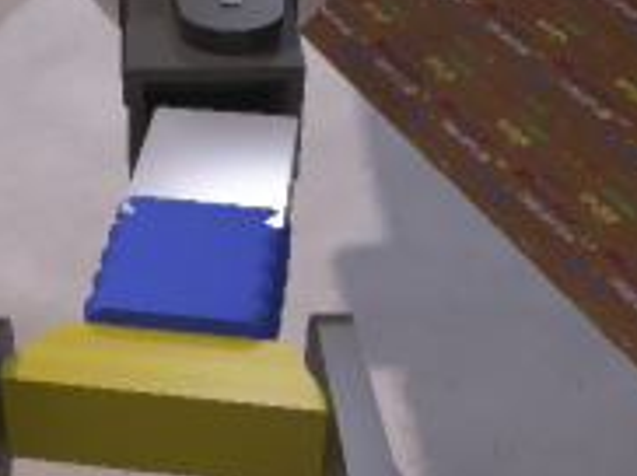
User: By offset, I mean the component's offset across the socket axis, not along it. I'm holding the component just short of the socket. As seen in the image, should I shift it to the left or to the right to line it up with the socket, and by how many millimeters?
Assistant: To the left, 1.4 mm

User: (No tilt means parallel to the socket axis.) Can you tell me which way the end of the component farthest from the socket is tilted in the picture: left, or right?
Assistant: Left

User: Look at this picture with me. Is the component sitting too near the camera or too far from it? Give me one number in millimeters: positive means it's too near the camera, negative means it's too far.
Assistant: +2.1 mm

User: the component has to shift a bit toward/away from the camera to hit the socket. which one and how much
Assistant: away, 2.1 mm
